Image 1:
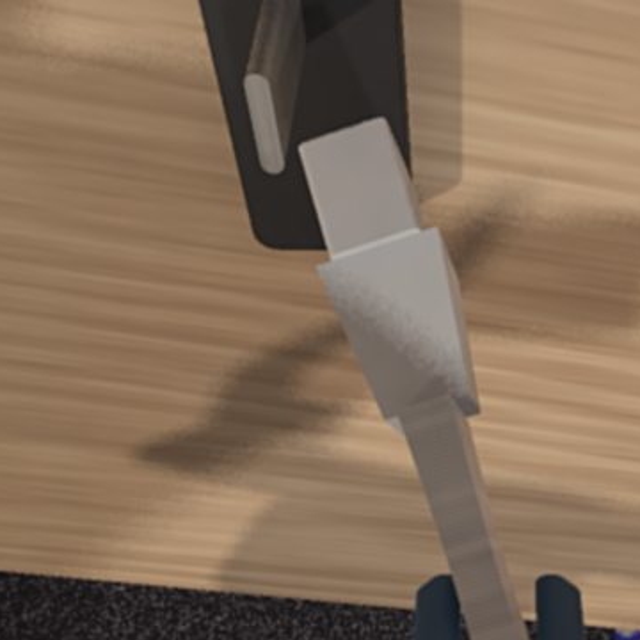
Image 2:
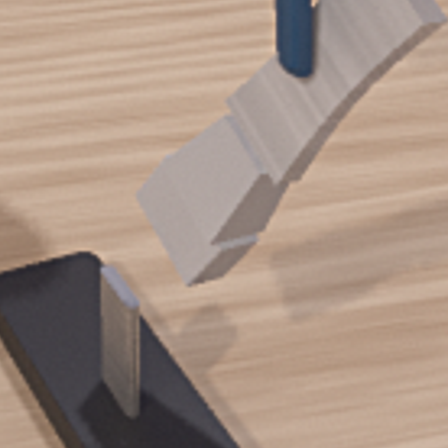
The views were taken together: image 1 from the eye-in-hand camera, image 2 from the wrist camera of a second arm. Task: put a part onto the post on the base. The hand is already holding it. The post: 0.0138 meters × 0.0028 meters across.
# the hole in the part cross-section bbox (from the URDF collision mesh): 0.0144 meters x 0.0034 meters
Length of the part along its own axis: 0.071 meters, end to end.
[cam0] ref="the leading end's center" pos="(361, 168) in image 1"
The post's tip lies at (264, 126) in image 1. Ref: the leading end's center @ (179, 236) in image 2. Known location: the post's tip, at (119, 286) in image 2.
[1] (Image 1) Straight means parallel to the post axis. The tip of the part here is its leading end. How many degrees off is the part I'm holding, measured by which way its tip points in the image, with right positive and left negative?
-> -23°
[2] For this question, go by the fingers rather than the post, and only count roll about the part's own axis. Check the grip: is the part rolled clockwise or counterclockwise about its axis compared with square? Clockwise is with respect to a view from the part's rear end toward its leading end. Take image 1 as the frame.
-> counterclockwise
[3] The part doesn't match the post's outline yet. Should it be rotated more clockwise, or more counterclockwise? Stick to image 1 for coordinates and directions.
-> It should be rotated more clockwise.
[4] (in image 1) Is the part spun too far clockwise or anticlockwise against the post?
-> anticlockwise
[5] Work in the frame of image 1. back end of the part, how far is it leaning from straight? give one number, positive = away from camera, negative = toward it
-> +22°
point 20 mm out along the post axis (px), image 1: (241, 242)
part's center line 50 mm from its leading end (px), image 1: (488, 594)
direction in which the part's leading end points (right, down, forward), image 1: [-0.29, -0.95, 0.16]
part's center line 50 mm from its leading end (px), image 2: (326, 65)
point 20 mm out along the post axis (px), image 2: (118, 195)
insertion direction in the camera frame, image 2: [-0.03, 0.79, 0.61]
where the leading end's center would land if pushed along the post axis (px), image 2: (178, 270)
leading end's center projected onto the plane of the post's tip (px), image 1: (365, 126)
